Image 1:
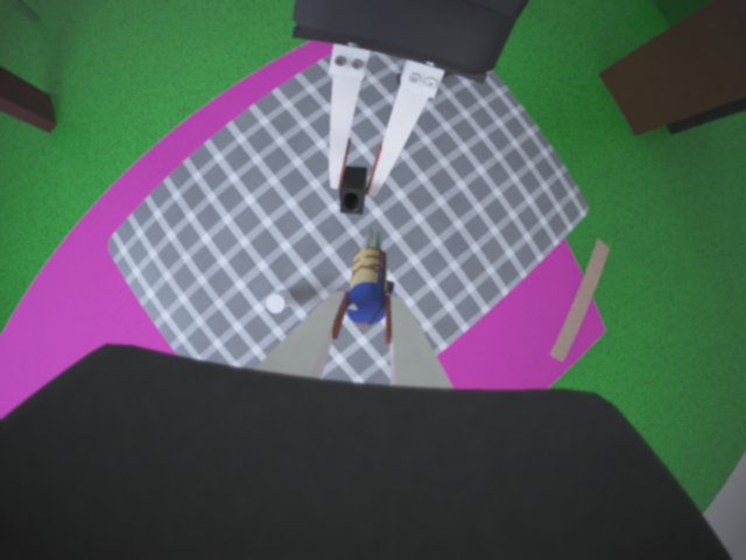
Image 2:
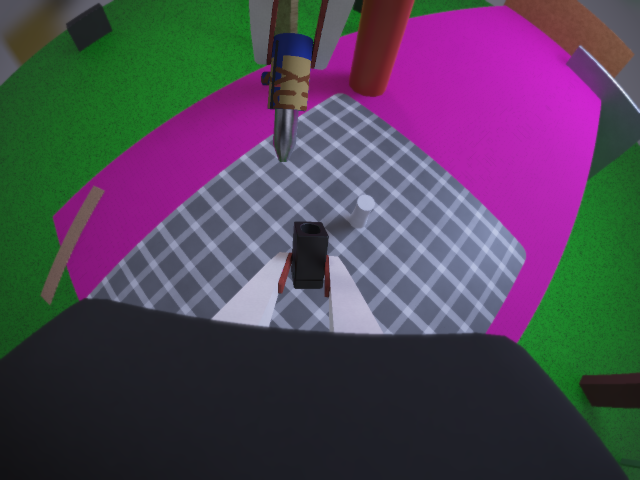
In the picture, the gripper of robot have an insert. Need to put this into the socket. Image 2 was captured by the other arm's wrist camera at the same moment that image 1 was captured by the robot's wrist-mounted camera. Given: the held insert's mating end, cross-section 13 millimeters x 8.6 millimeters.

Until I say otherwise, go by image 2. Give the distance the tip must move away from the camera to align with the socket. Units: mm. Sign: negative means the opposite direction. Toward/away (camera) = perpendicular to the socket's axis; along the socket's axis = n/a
6.8
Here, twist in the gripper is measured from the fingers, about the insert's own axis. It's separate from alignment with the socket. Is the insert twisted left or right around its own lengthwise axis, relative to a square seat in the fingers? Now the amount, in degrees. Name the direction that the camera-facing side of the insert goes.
left, 18.7°
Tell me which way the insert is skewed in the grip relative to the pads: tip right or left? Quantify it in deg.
right, 1.0°
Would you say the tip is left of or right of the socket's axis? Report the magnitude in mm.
left, 14.7 mm
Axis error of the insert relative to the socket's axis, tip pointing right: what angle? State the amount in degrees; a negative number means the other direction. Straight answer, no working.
0.5
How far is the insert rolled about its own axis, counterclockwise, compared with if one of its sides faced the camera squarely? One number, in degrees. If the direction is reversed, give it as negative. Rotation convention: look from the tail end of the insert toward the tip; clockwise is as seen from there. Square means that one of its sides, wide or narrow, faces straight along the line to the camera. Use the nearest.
-15.8
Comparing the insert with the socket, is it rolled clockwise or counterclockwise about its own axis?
clockwise
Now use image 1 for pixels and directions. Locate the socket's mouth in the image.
(351, 201)
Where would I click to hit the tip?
(373, 231)
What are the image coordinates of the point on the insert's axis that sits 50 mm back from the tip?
(366, 306)
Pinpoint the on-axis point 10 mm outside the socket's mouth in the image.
(349, 211)
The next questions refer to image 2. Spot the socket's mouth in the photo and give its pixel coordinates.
(310, 228)
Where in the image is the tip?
(283, 161)
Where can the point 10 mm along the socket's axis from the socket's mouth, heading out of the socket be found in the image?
(312, 208)
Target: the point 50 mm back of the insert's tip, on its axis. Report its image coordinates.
(292, 46)
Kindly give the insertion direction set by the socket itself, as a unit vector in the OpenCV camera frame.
[-0.10, 0.91, 0.40]
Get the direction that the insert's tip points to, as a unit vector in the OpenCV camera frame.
[-0.09, 0.91, 0.40]
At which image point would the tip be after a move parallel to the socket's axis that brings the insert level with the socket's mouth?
(279, 231)
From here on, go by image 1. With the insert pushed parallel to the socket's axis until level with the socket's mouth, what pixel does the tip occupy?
(376, 196)
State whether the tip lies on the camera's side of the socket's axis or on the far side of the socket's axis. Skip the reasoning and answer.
camera's side
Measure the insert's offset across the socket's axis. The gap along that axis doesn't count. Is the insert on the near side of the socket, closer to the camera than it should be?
Yes
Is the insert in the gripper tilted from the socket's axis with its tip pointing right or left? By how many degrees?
left, 0.5°
